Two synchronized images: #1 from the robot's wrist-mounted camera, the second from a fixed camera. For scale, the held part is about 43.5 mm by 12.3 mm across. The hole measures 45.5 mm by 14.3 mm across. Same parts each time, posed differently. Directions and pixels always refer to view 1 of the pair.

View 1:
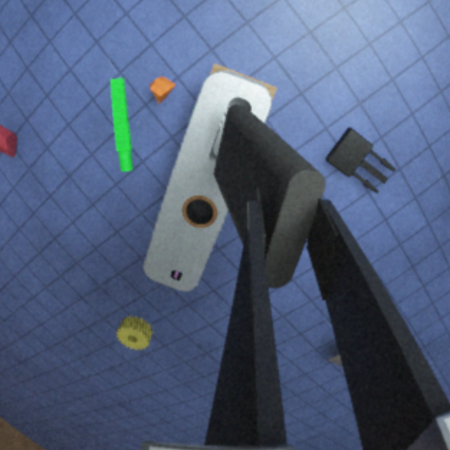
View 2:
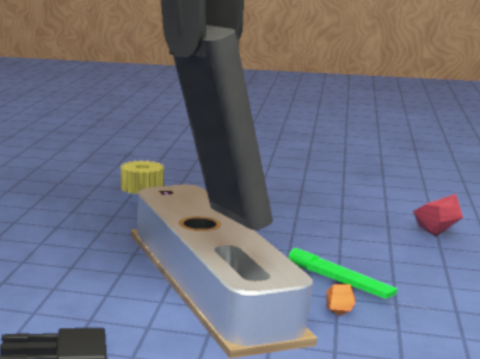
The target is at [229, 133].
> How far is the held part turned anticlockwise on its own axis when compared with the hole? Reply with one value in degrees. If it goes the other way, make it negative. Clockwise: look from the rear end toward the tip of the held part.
9

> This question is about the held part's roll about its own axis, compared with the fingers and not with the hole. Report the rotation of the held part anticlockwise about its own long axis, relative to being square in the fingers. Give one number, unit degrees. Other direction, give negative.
-13

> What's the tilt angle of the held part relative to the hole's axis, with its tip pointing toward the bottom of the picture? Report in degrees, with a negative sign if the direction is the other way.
-6

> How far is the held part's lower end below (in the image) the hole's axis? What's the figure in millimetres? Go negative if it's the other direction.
0.7

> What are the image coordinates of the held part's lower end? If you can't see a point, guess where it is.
[230, 144]

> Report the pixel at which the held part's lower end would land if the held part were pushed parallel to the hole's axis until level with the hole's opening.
[233, 134]

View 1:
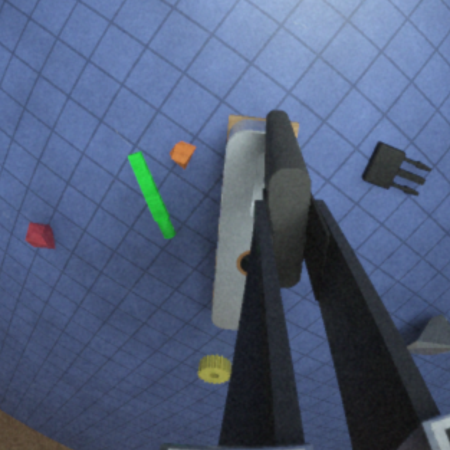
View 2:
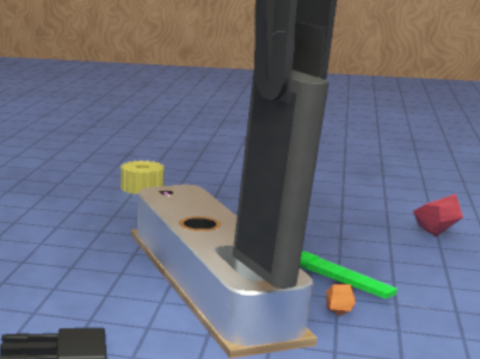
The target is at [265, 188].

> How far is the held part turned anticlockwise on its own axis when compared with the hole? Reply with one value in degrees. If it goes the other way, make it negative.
6

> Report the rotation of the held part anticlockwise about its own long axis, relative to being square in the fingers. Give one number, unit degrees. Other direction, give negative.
0

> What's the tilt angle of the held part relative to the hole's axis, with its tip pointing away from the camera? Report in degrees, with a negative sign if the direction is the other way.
1

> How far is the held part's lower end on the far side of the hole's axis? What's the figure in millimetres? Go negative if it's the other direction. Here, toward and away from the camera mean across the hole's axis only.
-25.8

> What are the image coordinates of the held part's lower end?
[276, 149]

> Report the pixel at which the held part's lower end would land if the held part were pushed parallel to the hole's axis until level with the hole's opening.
[275, 144]

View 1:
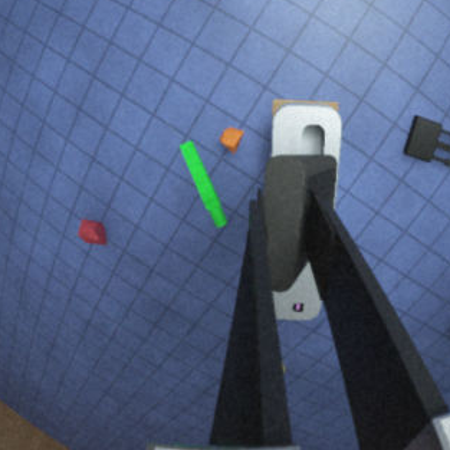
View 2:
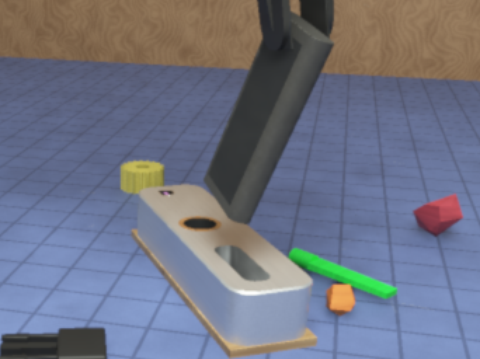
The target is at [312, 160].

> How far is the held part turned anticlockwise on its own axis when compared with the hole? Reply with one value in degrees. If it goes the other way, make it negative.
0

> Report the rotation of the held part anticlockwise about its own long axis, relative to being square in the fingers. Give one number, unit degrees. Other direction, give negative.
-4

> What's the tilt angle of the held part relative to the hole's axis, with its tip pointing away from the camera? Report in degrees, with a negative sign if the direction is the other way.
16

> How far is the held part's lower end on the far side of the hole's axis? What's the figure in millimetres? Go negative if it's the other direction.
12.9

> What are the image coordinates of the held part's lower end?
[324, 193]

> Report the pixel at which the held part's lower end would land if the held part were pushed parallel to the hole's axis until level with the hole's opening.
[319, 178]
